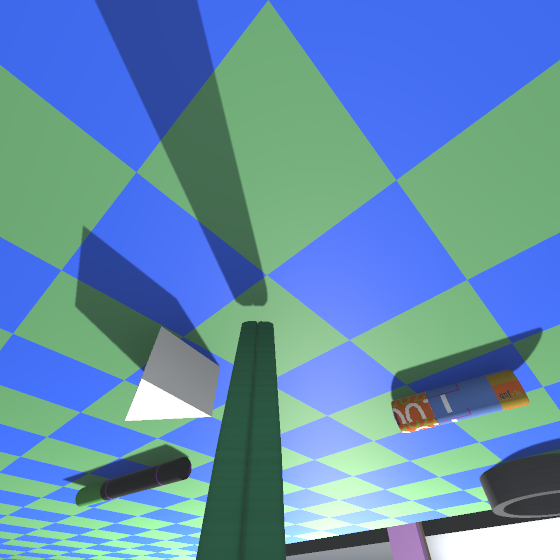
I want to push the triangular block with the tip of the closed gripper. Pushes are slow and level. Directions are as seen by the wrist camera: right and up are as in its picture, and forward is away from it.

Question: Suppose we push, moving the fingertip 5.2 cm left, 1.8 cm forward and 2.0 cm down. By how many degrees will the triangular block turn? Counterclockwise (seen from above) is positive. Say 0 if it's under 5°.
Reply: 54
